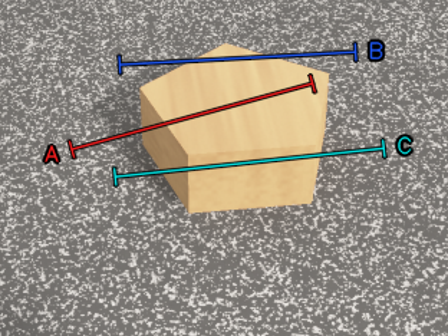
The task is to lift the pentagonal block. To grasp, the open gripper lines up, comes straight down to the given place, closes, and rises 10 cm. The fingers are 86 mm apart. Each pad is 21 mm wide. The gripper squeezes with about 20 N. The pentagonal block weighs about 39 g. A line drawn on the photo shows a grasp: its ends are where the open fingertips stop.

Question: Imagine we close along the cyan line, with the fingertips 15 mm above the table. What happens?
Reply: It's held firmly, and lifts cleanly.
